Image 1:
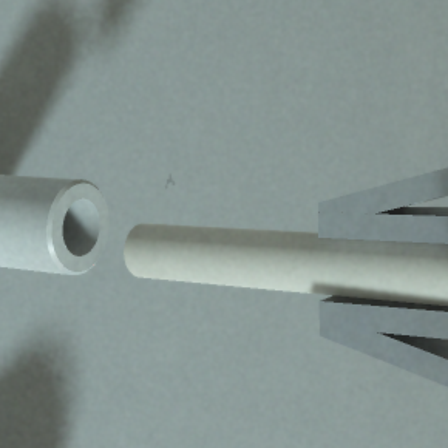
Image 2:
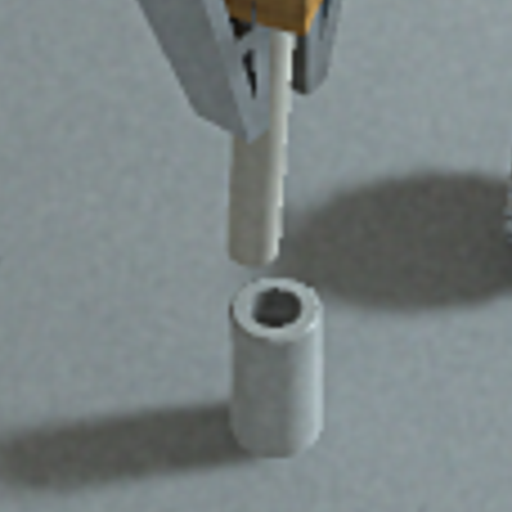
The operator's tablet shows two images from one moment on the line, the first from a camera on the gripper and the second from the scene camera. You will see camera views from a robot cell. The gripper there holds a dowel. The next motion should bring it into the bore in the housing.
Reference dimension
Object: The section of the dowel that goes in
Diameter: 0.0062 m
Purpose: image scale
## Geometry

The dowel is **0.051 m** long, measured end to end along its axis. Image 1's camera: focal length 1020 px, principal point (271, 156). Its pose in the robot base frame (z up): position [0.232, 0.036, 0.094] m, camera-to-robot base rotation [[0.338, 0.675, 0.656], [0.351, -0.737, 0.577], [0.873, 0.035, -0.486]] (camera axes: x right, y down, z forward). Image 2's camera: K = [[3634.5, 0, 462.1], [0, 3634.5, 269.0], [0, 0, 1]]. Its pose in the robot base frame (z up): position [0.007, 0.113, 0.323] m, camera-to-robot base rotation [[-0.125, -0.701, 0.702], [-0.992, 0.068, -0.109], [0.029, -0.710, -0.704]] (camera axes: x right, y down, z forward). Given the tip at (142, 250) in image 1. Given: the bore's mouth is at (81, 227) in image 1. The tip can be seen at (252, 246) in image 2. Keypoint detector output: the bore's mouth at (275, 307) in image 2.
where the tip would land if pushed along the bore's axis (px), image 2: (252, 271)
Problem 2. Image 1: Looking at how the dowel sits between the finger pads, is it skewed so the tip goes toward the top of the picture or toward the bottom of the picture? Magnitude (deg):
0 degrees
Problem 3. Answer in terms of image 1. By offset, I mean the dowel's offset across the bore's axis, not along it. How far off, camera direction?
6 mm too far from the camera.
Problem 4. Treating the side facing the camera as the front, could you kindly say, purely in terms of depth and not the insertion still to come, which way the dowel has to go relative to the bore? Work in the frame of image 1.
Toward the front
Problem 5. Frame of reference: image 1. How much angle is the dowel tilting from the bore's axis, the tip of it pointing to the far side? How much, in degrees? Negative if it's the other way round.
6
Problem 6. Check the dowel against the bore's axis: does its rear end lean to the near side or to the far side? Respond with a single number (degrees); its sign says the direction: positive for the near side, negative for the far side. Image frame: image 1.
6
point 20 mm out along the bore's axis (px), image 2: (274, 183)
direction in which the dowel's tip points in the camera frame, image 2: [-0.08, 0.64, 0.76]
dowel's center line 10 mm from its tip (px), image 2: (255, 190)
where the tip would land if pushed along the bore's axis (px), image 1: (114, 247)
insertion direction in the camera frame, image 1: [-0.87, -0.03, 0.49]
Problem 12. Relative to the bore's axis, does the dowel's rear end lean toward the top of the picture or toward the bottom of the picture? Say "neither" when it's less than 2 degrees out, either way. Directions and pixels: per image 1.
neither
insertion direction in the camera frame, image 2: [-0.03, 0.71, 0.70]
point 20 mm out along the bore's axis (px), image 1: (234, 240)
